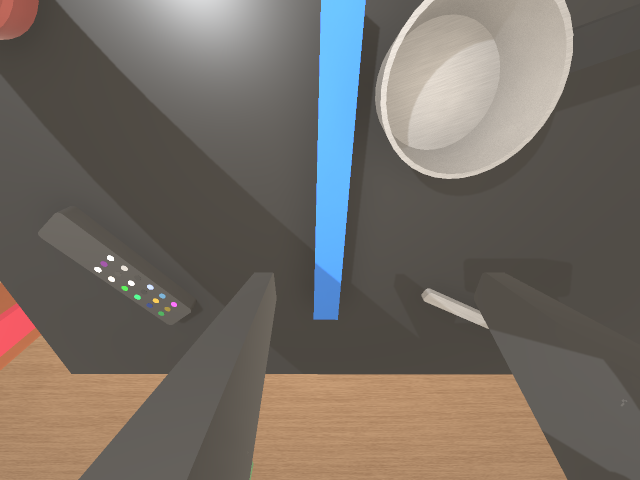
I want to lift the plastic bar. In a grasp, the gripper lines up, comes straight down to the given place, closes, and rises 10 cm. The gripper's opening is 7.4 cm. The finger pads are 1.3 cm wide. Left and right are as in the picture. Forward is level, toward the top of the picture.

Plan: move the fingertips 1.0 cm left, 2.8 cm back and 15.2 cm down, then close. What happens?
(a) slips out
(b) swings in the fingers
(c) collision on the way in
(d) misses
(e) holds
e

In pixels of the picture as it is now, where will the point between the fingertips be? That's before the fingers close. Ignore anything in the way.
(331, 202)

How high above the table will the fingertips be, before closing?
1.6 cm
